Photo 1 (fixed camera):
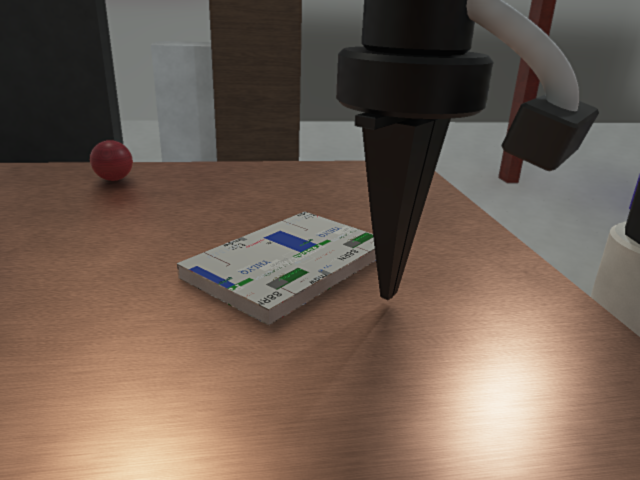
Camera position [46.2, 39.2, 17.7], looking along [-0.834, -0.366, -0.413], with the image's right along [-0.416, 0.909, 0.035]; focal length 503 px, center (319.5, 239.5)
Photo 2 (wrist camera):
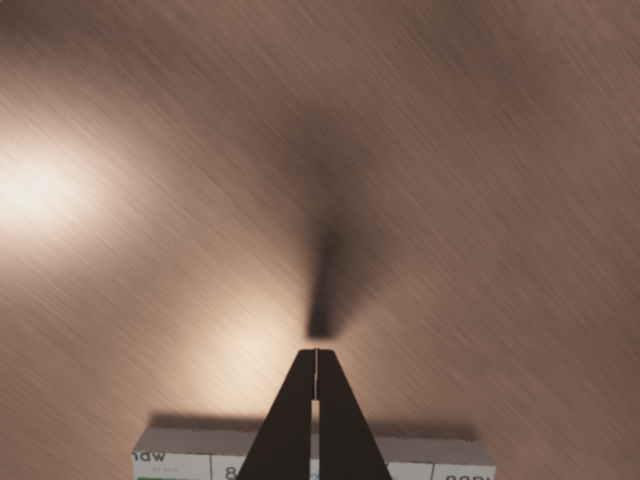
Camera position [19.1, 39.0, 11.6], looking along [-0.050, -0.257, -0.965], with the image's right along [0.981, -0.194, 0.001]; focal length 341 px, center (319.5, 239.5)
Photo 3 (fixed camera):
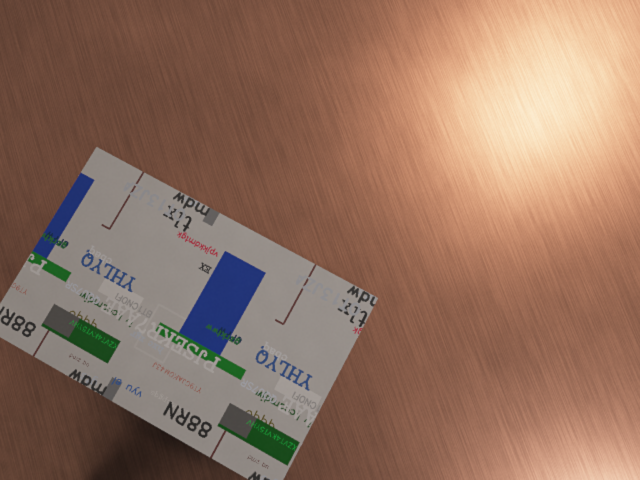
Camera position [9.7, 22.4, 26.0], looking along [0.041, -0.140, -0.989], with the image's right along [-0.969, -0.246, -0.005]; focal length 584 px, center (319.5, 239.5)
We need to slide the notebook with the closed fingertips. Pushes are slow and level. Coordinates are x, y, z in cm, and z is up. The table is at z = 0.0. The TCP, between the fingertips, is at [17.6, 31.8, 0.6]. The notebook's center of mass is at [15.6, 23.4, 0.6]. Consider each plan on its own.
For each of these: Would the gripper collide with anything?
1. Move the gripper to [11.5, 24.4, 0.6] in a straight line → Yes
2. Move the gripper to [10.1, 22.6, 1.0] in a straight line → Yes
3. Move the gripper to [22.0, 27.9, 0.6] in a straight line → No
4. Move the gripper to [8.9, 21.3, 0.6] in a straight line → Yes
